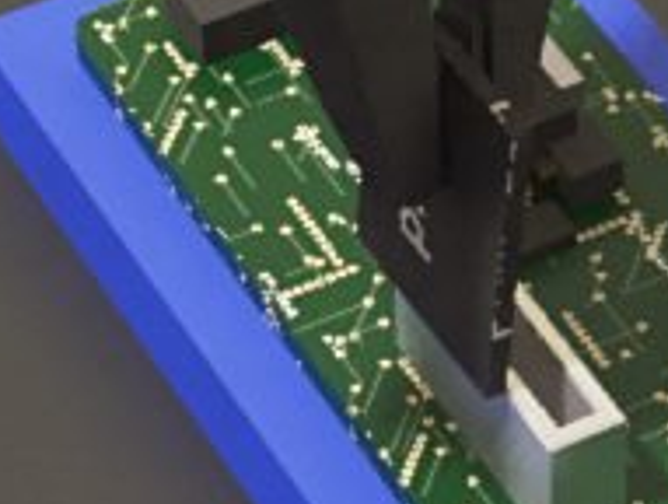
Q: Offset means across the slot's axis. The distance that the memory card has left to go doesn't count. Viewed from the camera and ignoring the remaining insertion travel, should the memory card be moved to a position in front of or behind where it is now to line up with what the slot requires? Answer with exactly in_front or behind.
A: in_front
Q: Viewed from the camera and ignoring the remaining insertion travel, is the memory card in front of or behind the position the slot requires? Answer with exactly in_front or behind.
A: behind
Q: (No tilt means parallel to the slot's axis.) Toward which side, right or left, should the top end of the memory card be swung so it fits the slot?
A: left
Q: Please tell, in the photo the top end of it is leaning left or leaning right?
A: right
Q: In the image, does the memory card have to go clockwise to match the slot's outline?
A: Yes.
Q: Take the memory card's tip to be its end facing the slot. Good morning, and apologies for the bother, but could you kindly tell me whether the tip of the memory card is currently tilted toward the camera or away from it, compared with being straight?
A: Toward
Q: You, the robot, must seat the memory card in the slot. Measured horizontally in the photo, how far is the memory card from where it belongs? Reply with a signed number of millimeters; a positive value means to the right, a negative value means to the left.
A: -7.2 mm
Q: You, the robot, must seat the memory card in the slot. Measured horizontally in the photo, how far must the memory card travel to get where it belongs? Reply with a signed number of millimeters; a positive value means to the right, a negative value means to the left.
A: +7.2 mm
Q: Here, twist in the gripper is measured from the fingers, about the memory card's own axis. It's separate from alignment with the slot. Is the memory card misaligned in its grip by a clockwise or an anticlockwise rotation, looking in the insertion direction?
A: Clockwise
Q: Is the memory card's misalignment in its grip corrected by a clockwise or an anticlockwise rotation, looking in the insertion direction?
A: Anticlockwise
